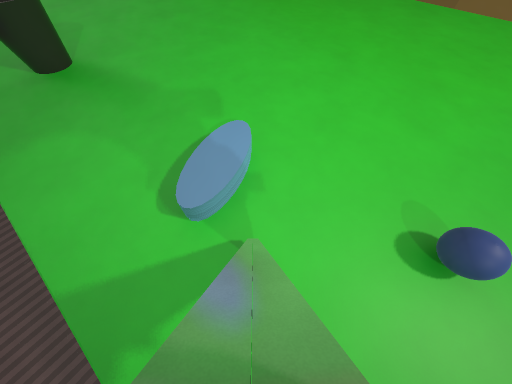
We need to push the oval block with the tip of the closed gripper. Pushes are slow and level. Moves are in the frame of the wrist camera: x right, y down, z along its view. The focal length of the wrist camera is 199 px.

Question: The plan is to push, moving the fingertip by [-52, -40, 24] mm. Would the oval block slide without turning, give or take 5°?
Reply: No

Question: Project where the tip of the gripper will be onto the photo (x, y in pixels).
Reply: [196, 196]

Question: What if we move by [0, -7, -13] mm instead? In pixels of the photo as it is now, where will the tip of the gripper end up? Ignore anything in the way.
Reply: [251, 243]

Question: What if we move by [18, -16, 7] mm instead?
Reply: [274, 226]
